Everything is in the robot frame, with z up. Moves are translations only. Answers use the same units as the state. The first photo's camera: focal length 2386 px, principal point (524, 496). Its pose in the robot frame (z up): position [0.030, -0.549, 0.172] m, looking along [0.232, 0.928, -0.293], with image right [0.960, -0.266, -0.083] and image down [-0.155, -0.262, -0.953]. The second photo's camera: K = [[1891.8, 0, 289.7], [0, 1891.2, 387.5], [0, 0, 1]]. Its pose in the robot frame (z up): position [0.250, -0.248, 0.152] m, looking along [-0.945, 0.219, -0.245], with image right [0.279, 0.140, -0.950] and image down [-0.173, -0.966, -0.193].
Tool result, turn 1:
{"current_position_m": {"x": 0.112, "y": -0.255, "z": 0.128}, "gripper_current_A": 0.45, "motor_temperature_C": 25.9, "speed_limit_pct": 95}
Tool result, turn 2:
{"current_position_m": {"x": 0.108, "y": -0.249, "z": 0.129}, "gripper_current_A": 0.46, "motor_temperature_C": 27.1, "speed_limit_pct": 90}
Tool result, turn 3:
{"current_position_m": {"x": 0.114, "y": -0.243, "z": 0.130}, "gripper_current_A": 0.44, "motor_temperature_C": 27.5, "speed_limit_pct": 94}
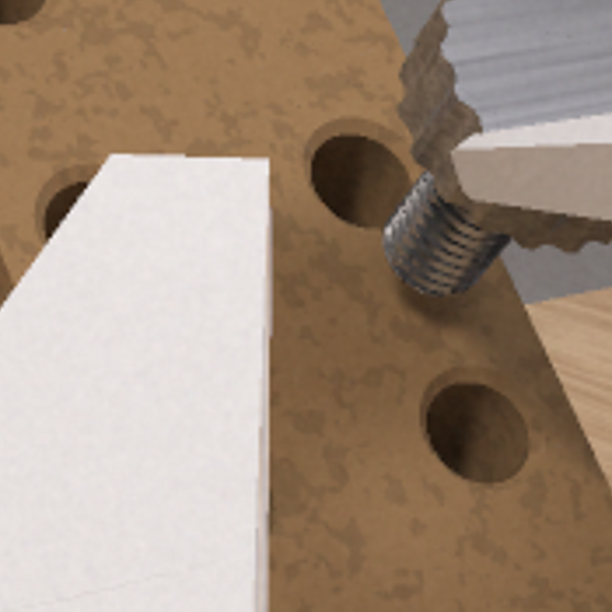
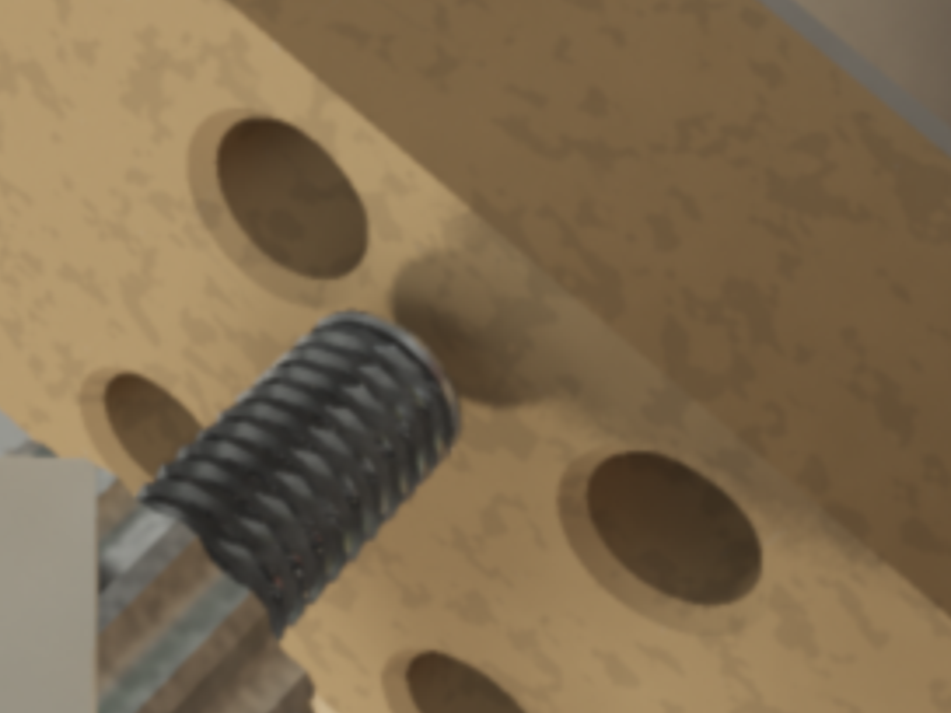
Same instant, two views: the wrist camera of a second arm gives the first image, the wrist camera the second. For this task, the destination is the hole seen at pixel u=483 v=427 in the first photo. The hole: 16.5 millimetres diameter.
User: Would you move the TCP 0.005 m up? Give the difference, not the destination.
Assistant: {"x": 0.000, "y": 0.000, "z": 0.005}
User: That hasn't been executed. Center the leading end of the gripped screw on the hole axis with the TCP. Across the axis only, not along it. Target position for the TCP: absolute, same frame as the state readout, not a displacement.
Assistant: {"x": 0.119, "y": -0.257, "z": 0.109}
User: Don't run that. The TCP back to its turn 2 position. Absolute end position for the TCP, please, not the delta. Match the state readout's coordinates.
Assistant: {"x": 0.108, "y": -0.249, "z": 0.129}
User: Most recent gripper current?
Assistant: 0.44 A
